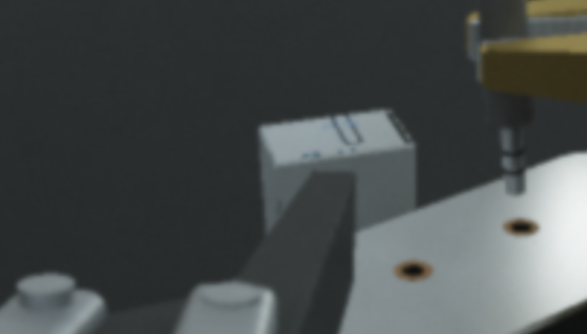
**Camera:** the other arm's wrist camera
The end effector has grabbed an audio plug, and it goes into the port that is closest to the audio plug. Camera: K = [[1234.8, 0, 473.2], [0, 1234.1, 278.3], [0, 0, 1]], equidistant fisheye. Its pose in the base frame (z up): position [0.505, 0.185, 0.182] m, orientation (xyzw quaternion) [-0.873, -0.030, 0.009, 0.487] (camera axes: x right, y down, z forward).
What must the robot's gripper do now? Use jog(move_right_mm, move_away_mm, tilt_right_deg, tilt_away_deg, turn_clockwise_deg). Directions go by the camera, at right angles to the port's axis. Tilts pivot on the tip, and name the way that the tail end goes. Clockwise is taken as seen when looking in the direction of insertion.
jog(1.1, 7.4, 5, 4, 0)
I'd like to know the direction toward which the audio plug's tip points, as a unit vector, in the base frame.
[0.09, 0.06, -0.99]
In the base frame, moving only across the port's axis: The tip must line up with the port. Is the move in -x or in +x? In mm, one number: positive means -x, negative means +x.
-1.0
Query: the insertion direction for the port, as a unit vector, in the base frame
[0.00, 0.00, -1.00]
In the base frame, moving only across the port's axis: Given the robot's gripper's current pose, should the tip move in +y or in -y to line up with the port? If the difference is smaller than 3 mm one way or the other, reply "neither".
+y
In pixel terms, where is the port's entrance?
(521, 227)
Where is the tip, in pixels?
(516, 192)
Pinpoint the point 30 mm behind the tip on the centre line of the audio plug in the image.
(503, 25)
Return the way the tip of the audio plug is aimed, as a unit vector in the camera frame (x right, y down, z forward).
[0.08, 0.82, 0.57]
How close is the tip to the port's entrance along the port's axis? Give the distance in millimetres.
10.7 mm
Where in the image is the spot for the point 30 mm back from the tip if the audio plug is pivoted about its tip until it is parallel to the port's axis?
(521, 20)
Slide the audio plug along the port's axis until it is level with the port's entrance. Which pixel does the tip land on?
(514, 248)
